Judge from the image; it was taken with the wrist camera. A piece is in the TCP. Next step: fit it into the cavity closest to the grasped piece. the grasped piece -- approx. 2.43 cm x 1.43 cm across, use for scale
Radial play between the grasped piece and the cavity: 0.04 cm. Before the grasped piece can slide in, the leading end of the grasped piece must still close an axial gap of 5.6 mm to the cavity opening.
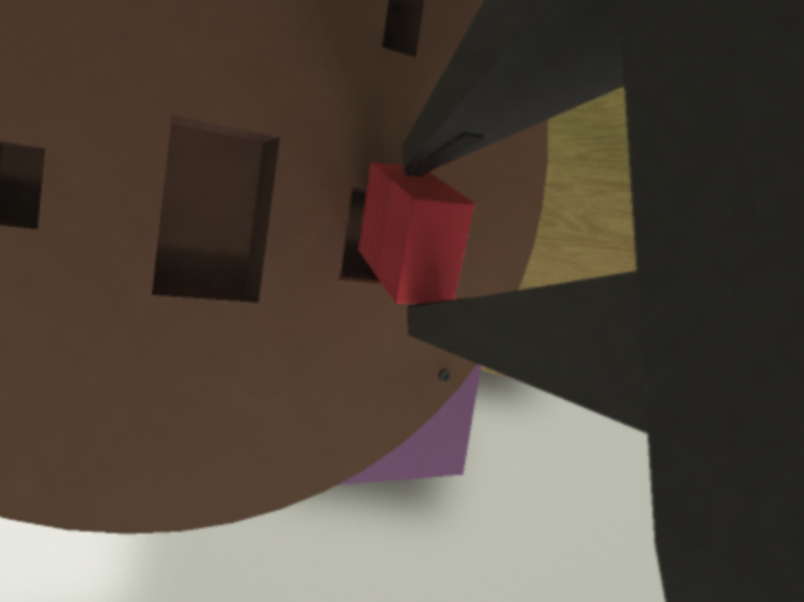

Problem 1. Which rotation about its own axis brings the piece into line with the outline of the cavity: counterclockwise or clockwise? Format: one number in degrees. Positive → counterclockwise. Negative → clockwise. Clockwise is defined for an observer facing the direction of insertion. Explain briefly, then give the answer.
Across its leading end, its midline runs from (383, 250) to (396, 164)
Matched to the cavity, that would run from (378, 250) to (400, 164)
So it's rolled about 6° counterclockwise
=> -6
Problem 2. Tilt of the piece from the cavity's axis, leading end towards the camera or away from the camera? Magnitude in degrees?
Away, 5°
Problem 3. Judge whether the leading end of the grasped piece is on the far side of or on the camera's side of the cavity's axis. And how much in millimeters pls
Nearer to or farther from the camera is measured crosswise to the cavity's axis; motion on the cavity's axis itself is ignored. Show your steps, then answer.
Leading end at (389, 208), cavity at (372, 235)
Gap along the axis ≈ 5.6 mm
Pushed straight in, it lands at (381, 207)
Its miss has a component of 4.6 px away from the camera
Scale that way ≈ 3.27 px/mm
Offset = 4.6 / 3.27 = 1.4 mm
=> Far side, 1.4 mm
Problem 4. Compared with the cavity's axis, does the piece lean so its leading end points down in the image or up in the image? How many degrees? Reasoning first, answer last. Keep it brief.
Leading end at (389, 208)
30 mm back along its center line: (429, 248)
If it were straight, that would be at (446, 213)
The difference has a component of 37.0 px down in the image
At about 4.47 px/mm, that's 37.0 / 4.47 = 8.3 mm
Its tail end leans asin(8.3 / 30) = 16° that way, so its leading end points up in the image
=> Up, 16°
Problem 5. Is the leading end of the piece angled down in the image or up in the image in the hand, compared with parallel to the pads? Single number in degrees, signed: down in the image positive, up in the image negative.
-29
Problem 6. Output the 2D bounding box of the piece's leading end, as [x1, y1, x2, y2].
[358, 161, 421, 251]
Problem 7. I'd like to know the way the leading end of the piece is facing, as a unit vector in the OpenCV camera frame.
[-0.32, -0.40, 0.86]
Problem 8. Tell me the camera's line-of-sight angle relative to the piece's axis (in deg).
25°
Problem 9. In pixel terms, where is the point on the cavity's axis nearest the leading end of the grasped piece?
(380, 237)
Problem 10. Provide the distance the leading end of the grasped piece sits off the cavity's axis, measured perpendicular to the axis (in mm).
8.1 mm
